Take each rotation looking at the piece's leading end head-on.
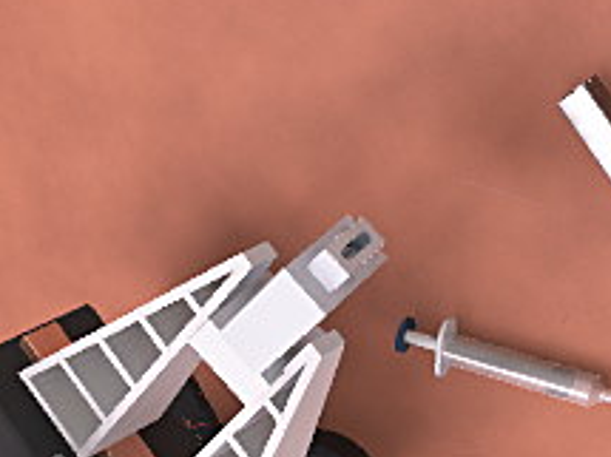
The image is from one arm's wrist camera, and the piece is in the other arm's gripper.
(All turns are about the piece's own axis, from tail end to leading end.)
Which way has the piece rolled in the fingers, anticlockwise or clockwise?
anticlockwise
